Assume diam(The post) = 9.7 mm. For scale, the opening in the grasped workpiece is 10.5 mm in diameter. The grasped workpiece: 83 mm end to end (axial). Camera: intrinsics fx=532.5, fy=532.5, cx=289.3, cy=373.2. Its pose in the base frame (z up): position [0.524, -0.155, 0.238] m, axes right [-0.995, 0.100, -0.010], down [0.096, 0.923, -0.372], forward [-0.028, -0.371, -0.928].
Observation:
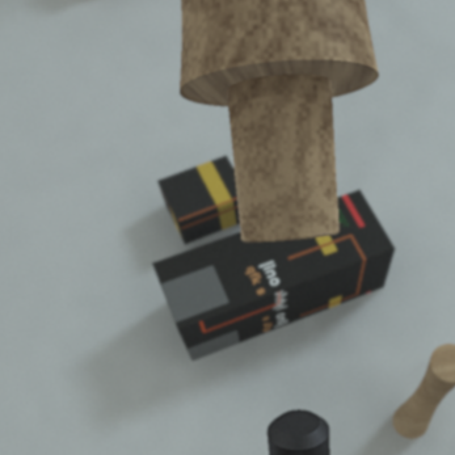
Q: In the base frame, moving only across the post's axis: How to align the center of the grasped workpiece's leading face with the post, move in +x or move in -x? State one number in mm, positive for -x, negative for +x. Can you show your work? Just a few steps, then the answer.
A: Move right ≈ -0.2 mm, along [-1.00, 0.06, 0.02]
Move away from the camera ≈ -11.9 mm, along [-0.06, -0.80, -0.60]
x: -0.2 × -1.0 + -11.9 × -0.06 = 0.9 mm
So: -0.9
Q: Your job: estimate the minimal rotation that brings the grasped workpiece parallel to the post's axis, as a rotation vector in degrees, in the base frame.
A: [-14, -1, -1]
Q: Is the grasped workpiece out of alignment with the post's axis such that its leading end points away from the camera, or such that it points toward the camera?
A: Toward
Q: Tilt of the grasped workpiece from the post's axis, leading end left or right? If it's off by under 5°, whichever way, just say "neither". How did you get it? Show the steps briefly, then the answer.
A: Leading end at x=290, y=237
20 mm back along its center line: x=278, y=87
If it were straight, that would be at x=283, y=83
The difference has a component of 4.5 px left
At about 7.54 px/mm, that's 4.5 / 7.54 = 0.6 mm
Its back end leans asin(0.6 / 20) = 2° that way, so its leading end points right
So: neither
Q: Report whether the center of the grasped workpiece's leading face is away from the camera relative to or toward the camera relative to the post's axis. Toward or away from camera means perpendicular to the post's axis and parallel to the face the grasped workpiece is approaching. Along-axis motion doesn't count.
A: Away
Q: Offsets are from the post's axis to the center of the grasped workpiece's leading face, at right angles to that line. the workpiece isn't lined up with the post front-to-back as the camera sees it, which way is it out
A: back, away from the camera
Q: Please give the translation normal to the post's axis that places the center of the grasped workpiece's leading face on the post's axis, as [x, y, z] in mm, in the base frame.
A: [0.9, 9.4, 7.1]
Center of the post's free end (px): x=297, y=422
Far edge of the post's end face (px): x=297, y=409
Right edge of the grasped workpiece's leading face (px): x=338, y=233
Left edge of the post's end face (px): x=275, y=423
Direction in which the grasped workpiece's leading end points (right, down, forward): [0.08, 0.95, 0.29]
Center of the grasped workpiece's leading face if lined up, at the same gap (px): x=290, y=264
